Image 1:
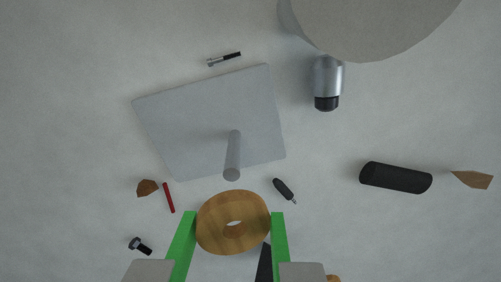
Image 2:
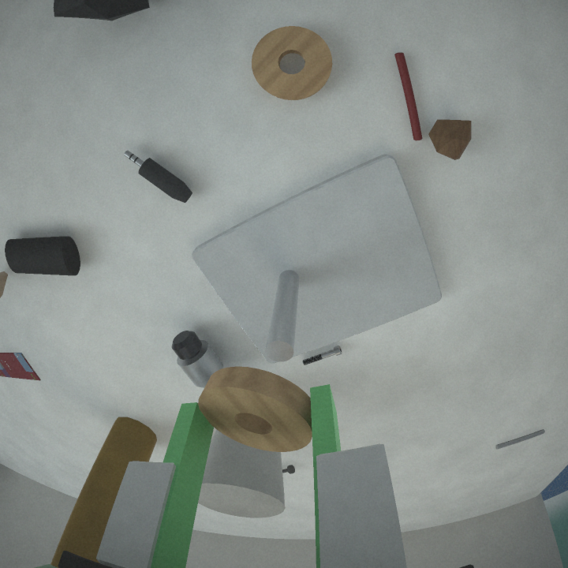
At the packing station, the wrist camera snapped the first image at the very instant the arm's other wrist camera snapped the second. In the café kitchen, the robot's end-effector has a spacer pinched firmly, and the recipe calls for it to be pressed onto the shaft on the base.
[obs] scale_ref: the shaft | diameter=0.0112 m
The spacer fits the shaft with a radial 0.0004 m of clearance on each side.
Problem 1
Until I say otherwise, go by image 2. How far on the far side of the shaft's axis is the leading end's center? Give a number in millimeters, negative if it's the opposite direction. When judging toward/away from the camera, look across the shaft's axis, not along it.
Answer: -3

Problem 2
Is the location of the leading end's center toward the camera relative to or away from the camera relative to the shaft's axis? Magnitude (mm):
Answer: Toward, 3 mm

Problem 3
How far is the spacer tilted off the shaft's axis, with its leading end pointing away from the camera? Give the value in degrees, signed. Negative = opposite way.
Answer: -5.9

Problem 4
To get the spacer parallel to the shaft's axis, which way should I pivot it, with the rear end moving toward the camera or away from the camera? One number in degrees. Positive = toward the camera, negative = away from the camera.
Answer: 5.9

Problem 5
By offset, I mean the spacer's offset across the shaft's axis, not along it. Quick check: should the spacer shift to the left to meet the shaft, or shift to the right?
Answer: It should shift to the right.

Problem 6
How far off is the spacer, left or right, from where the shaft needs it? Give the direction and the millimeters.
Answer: 4 mm left

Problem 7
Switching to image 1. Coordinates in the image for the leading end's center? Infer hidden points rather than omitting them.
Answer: (232, 217)

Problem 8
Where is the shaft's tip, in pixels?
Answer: (231, 174)

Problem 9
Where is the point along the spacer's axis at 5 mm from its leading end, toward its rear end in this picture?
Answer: (234, 225)

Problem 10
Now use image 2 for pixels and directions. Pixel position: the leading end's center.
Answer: (260, 403)

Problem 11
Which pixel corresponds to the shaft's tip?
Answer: (279, 351)

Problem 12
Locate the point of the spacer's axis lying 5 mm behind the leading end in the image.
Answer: (256, 416)

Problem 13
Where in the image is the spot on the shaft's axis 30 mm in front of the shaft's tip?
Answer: (270, 413)

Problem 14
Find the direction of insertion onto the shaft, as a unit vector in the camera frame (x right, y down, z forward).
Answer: [0.08, -0.50, 0.86]

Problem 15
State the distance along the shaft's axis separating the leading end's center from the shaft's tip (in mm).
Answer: 29 mm

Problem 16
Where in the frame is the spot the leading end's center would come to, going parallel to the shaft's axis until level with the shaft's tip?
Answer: (271, 344)

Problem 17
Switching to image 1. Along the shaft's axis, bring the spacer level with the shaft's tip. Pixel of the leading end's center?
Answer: (235, 179)
